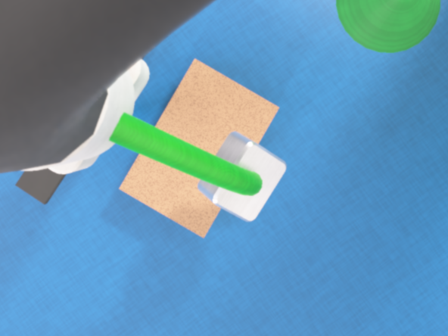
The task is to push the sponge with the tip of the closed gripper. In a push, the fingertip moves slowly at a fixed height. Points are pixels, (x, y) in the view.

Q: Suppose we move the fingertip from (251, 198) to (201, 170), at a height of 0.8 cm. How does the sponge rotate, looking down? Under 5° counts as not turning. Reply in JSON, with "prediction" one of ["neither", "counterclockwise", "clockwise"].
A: {"prediction": "clockwise"}

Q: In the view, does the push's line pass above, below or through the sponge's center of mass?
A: Below it

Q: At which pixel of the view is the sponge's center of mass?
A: (199, 147)

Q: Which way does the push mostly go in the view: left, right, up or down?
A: left
